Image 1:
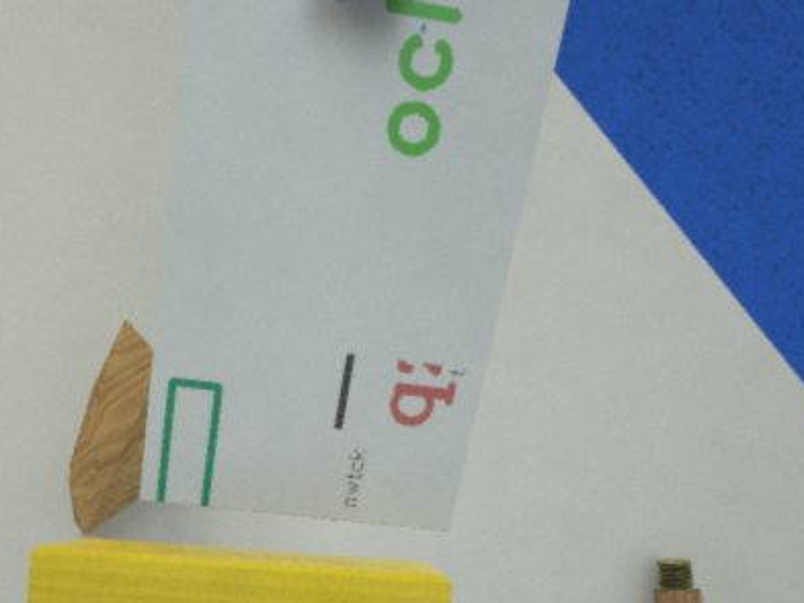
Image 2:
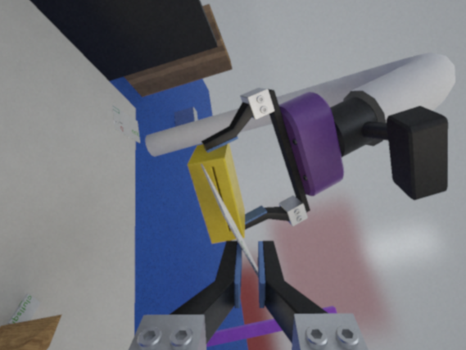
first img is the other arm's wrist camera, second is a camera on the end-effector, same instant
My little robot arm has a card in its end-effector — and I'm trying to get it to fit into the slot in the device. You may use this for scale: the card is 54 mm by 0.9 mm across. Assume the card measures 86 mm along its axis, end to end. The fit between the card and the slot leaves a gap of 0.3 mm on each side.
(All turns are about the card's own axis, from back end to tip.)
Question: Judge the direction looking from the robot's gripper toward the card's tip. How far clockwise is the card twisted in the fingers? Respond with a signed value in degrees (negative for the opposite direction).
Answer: -25.8
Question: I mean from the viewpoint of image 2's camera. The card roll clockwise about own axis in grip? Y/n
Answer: no
